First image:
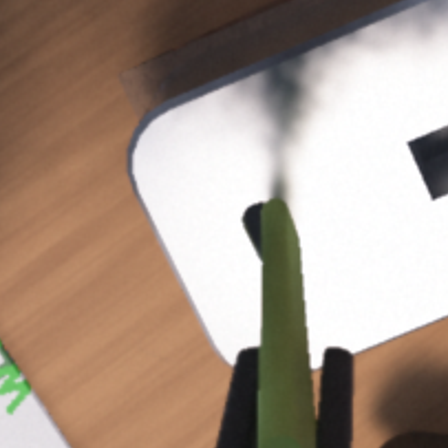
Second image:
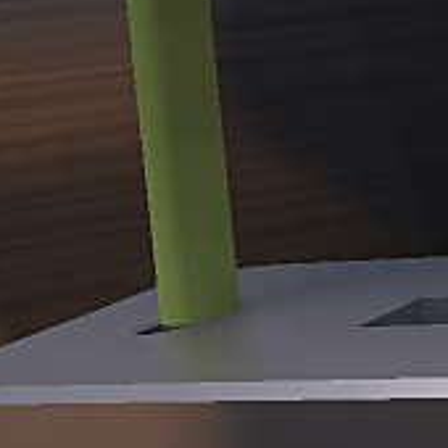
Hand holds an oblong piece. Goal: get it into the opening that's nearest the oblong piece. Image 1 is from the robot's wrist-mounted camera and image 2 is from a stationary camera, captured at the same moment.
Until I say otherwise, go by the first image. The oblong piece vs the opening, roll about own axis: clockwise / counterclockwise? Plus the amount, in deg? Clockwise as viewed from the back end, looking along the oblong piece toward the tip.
3° clockwise
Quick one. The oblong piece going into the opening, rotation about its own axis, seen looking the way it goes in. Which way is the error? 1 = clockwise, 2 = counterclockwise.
1
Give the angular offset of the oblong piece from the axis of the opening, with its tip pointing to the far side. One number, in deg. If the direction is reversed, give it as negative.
3
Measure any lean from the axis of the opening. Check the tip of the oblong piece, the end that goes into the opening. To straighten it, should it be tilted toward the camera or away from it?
Toward the camera
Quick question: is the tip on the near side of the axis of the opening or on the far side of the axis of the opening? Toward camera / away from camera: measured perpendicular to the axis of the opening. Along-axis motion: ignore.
near side
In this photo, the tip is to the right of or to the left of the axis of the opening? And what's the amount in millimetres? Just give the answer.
2 mm right
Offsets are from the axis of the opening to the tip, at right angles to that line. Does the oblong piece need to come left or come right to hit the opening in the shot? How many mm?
Left, 2 mm
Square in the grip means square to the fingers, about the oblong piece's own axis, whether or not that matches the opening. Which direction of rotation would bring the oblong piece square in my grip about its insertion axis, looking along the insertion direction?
Clockwise
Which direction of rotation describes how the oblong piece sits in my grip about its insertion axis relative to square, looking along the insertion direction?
Counterclockwise
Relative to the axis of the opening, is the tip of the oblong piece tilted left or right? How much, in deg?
3° left
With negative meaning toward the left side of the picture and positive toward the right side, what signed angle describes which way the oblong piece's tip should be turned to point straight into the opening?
+3°
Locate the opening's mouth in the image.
(268, 235)
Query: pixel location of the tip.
(281, 226)
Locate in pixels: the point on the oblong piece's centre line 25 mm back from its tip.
(284, 300)
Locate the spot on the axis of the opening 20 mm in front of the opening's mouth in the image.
(257, 300)
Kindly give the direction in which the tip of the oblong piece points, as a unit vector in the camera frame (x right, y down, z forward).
[-0.09, -0.14, 0.99]
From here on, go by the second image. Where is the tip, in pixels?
(200, 313)
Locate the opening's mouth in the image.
(176, 320)
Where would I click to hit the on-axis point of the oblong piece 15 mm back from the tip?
(184, 150)
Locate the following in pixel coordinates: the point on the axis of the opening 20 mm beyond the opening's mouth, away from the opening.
(137, 103)
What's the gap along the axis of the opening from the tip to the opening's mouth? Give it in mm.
0 mm
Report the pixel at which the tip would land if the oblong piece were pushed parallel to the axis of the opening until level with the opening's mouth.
(201, 317)
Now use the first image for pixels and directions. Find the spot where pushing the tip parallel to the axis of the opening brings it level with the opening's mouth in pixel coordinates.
(281, 225)
